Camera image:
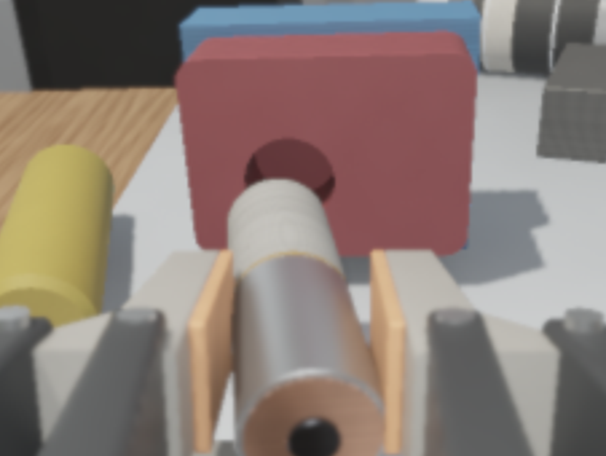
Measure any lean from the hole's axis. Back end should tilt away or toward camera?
away
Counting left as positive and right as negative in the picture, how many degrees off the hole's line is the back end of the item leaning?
-9°
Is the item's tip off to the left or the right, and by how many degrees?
The left, 9°
